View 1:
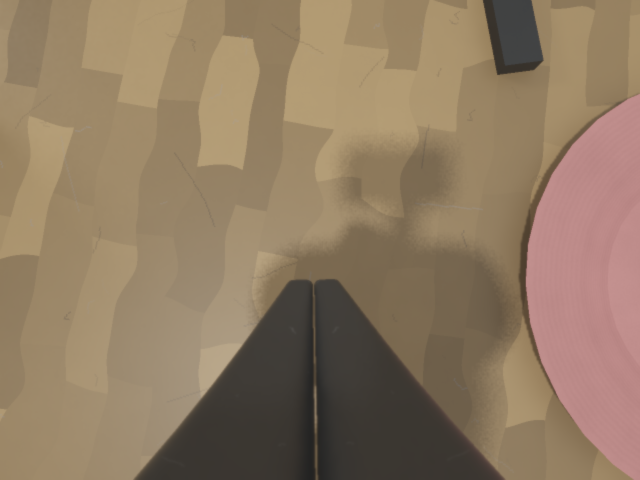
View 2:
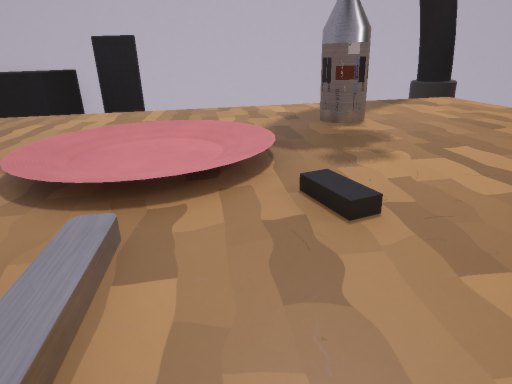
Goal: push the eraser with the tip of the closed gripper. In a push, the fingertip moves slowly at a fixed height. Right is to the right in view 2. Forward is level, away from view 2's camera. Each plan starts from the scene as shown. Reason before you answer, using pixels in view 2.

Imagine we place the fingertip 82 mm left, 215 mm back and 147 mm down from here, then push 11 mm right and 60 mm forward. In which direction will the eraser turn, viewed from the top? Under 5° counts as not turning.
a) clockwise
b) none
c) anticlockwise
Center of mass: [337, 191]
Path: [317, 232] to [318, 185]
Looking along the push, its line passes 10 mm left of the center of mass.
Pushing on the left turns it clockwise.
Answer: a

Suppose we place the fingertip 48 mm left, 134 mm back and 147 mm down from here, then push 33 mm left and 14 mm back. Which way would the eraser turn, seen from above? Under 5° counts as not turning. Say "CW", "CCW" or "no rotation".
Center of mass: [337, 191]
Path: [349, 173] to [301, 181]
Looking along the push, its line passes 23 mm right of the center of mass.
Pushing on the right turns it counterclockwise.
Answer: CCW

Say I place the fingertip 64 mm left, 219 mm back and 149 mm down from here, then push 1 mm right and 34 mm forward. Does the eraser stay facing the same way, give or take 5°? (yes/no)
Center of mass: [337, 191]
Path: [359, 237] to [343, 206]
The line of the push goes through the center of mass.
That leaves almost no lever to turn it.
Answer: yes
